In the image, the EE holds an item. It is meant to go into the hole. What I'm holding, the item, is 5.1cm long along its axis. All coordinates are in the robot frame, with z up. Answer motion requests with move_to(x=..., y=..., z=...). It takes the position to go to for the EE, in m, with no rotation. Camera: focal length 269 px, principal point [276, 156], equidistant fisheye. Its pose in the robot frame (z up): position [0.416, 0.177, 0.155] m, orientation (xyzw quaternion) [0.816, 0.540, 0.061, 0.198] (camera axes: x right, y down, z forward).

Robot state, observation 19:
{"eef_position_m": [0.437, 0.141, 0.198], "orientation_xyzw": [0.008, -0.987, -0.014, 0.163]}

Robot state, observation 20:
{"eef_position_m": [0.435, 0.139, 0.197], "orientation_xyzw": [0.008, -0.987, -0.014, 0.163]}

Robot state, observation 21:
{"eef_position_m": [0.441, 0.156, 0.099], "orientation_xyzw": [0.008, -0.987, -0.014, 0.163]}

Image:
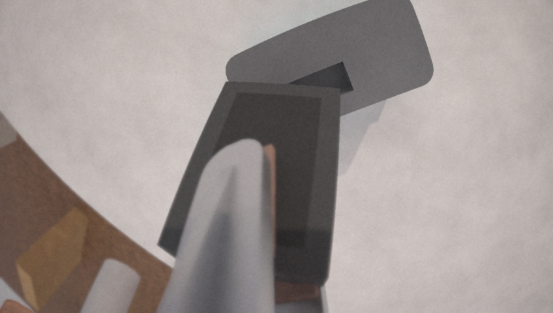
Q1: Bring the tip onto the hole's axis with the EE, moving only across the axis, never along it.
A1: move_to(x=0.446, y=0.161, z=0.099)
